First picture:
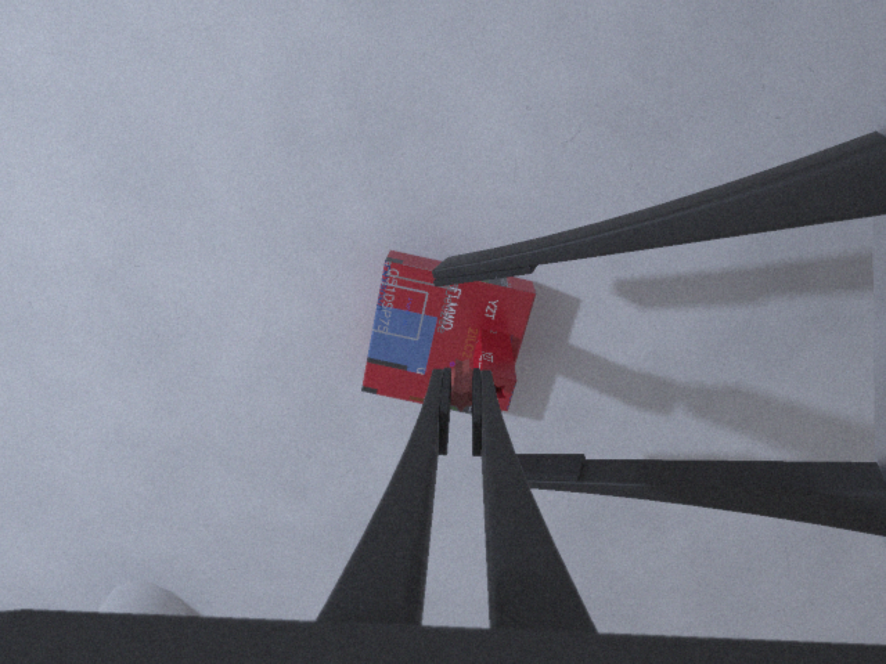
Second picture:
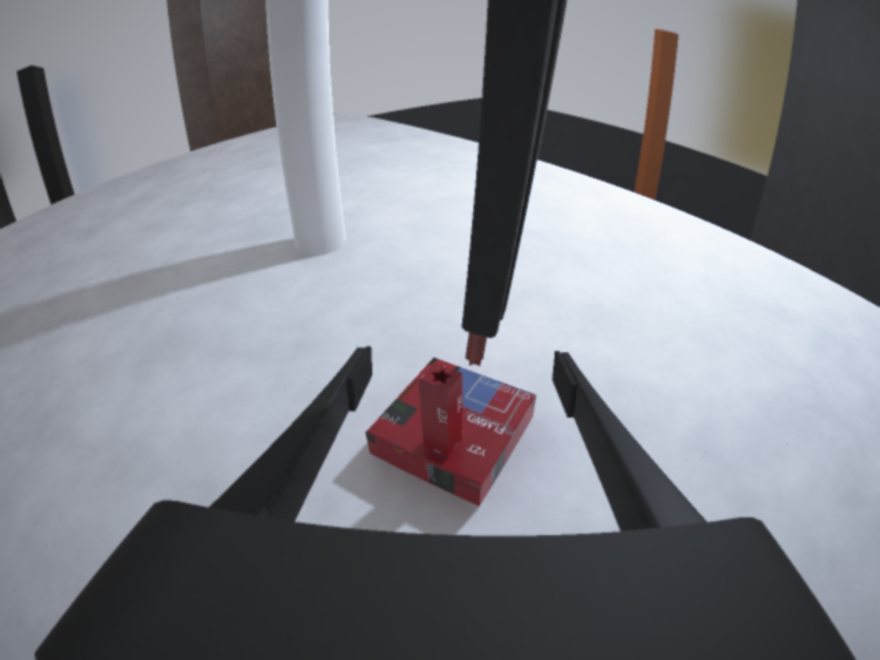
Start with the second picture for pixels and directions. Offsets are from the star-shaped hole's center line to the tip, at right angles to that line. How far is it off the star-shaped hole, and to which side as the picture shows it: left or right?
14 mm to the right

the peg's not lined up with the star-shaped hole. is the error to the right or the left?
to the right

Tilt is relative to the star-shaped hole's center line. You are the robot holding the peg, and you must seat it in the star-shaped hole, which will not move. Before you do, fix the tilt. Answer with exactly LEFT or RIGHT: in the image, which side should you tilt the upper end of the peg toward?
LEFT

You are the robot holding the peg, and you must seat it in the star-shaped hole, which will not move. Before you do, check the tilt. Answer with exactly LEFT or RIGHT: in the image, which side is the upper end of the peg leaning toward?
RIGHT

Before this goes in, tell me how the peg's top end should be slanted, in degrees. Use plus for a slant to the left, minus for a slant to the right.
+6°

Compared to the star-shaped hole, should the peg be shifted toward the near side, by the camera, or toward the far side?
Toward the near side, 9 mm.

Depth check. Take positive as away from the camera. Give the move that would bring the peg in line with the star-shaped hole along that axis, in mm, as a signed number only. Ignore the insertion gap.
-9

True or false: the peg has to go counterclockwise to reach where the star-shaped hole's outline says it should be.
False.

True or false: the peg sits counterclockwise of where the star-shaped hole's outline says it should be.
True.
